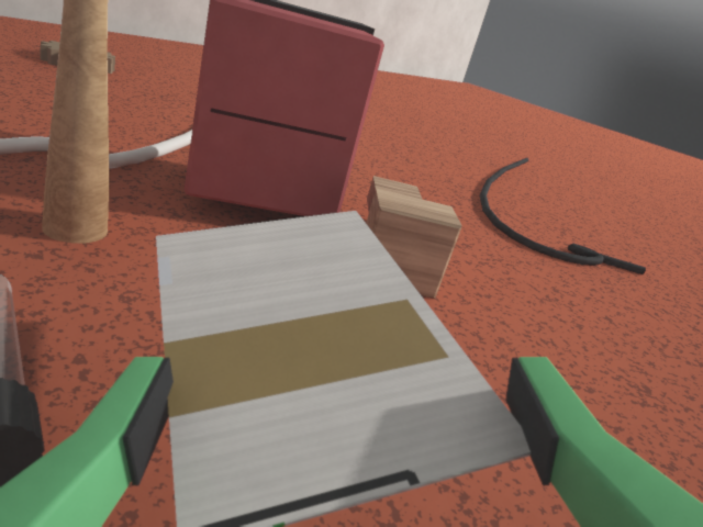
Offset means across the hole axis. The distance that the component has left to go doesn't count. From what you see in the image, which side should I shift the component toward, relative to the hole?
The right

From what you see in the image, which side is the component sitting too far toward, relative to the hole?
The left

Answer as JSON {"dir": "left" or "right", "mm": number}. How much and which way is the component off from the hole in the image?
{"dir": "left", "mm": 9.0}

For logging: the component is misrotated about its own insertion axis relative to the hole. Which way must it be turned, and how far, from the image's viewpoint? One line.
clockwise 14 degrees

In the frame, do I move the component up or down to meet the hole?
up

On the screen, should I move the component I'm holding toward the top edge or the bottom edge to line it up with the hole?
top

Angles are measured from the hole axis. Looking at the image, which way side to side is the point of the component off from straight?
Left

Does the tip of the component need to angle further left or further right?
Further right

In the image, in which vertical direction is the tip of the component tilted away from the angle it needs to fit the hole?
Up

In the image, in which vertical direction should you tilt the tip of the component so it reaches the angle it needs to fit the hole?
Down
